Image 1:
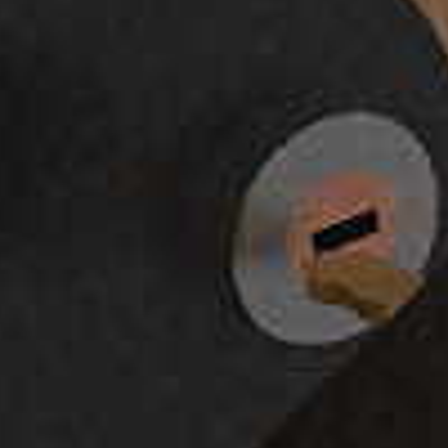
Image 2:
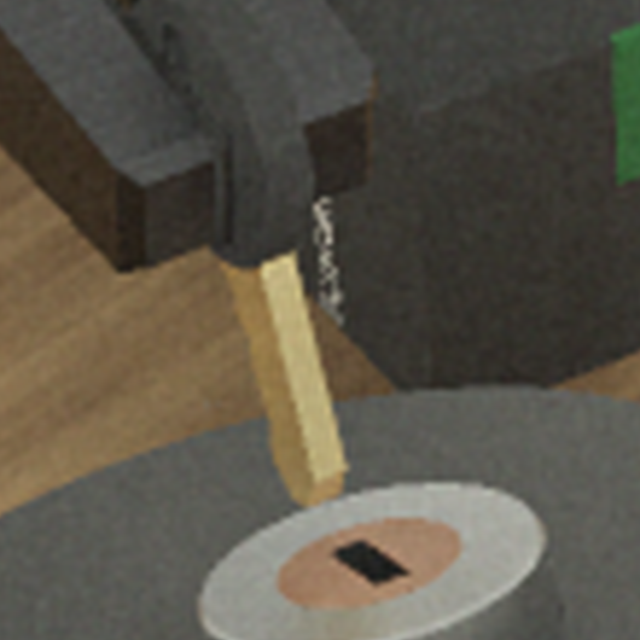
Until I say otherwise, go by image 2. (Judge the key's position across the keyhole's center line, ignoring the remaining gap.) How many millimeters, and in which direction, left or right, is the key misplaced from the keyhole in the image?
2.6 mm, left

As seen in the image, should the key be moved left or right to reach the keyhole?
Right

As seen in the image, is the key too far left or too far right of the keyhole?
Too far left

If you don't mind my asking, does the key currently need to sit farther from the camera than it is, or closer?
closer

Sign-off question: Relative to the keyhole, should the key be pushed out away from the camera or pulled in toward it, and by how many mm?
In toward the camera, 6.2 mm
